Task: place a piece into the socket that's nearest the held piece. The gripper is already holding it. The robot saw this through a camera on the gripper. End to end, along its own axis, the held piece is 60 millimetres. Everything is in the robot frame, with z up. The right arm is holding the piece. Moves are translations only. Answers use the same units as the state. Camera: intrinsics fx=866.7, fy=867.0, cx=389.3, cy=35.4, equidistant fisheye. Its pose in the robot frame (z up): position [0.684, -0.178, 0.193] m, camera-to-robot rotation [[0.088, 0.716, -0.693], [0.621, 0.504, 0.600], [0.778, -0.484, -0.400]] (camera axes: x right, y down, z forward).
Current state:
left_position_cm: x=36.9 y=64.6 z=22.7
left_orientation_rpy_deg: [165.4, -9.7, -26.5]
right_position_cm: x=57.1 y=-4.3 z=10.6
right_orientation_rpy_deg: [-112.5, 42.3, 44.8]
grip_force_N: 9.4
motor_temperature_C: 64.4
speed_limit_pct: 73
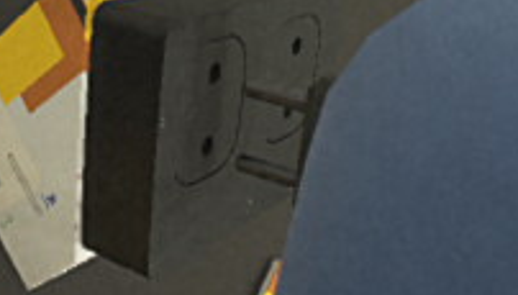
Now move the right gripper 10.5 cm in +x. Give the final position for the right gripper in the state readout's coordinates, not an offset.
x=67.6 y=-4.3 z=10.6
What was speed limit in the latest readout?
73%
